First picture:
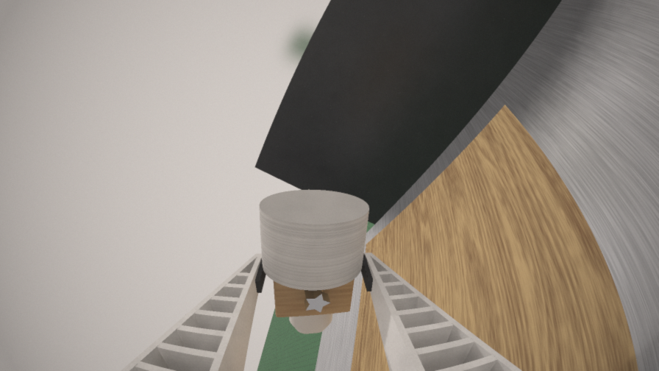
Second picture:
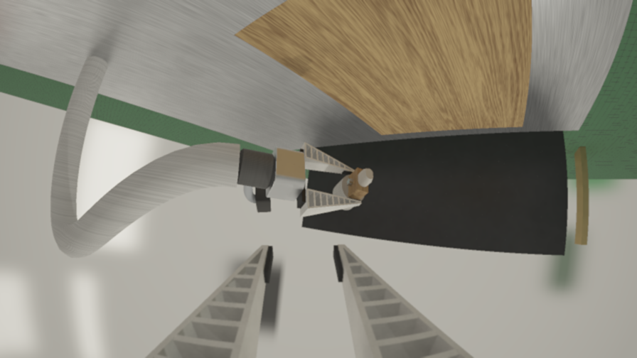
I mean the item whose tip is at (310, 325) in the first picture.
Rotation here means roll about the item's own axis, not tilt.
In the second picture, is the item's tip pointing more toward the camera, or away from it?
toward
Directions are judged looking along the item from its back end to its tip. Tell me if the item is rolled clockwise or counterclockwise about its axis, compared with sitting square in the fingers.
counterclockwise
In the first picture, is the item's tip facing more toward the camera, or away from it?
away
